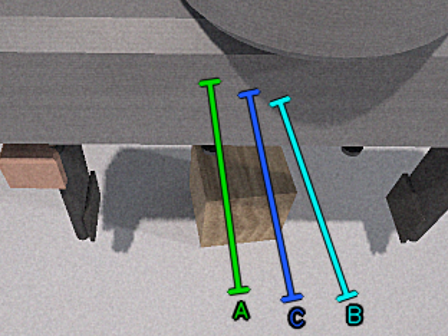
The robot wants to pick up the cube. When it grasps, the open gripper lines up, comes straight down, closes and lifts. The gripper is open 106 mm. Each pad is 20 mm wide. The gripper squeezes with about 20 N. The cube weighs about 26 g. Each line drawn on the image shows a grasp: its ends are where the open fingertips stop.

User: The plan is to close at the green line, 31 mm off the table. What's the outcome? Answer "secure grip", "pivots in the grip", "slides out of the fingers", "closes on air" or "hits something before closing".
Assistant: secure grip
